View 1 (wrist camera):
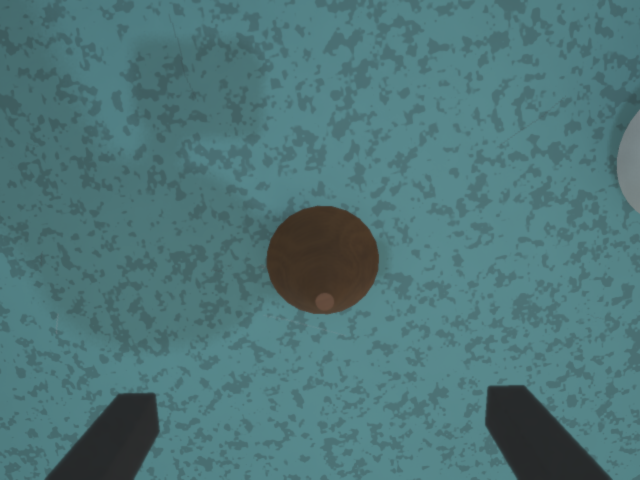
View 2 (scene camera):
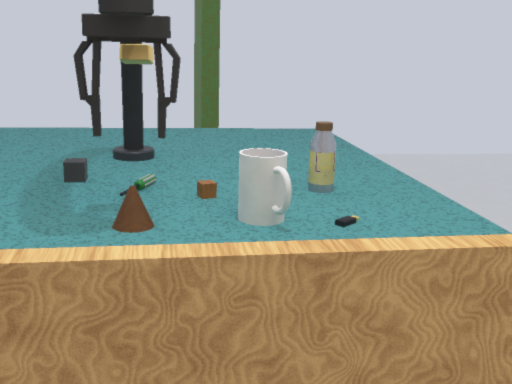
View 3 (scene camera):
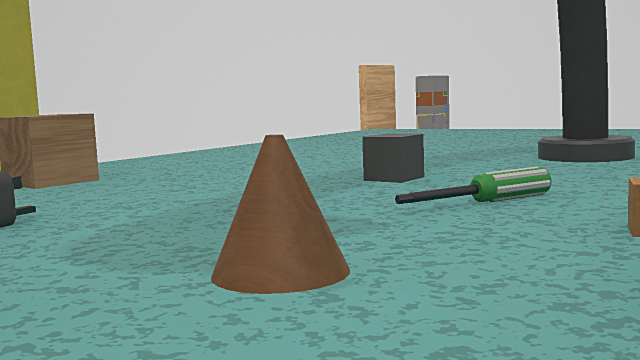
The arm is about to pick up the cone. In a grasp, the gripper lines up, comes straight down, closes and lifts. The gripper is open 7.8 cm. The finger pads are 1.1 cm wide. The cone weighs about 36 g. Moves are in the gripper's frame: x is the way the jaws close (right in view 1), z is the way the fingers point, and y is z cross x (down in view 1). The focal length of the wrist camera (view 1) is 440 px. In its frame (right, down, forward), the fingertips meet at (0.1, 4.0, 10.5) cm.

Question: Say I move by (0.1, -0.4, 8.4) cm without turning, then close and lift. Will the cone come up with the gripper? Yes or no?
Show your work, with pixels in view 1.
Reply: Open fingertips: (230, 284) and (415, 280)
Their height above the table: 4.4 cm
Way in: clear.
The fingers overlap it by 1.5 cm from their tips.
Width at the pads: 1.9 cm
Once gripped, the pads press on it about 25° from head-on.
Weight: about 36 g
Center of mass: (323, 270), 0.3 cm horizontally from the middle of where it's gripped
The pads can hold that.
Answer: Yes
